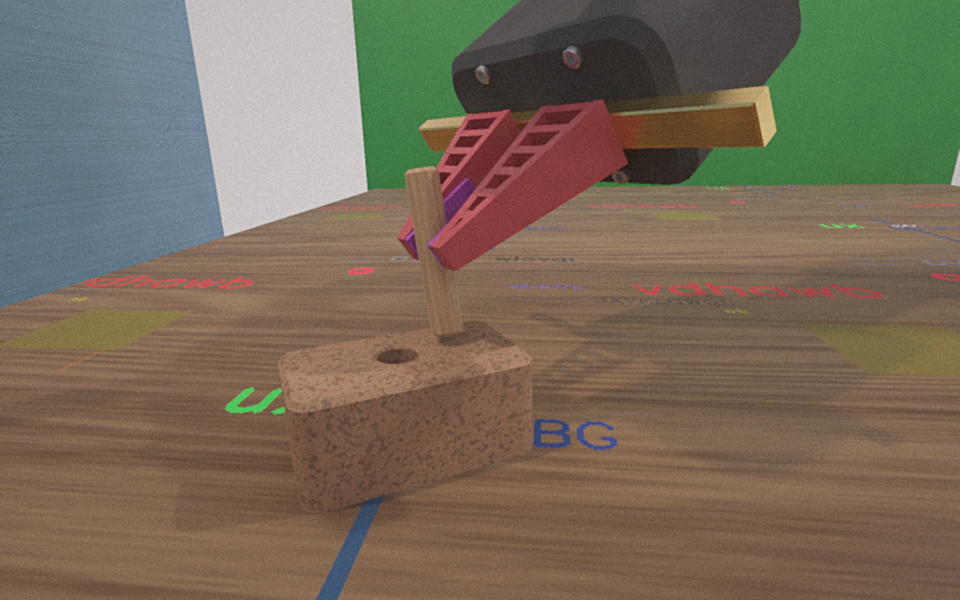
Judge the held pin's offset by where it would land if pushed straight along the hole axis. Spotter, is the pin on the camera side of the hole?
No
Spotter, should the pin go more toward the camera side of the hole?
Yes
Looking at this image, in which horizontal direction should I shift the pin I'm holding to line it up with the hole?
To the left.
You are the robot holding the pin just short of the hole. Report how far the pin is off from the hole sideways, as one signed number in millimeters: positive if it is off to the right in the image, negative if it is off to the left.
+12.8 mm
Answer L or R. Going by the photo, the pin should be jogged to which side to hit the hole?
L
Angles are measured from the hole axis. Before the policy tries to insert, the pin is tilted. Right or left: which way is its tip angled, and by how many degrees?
Right, 6 degrees
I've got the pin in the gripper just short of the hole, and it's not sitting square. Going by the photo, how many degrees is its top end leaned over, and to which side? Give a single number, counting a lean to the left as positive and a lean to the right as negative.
6°
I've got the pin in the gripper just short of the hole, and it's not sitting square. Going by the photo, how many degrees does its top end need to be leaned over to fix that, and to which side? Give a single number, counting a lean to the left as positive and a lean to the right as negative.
-6°
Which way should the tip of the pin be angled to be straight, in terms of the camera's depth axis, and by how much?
Away from the camera, 7°
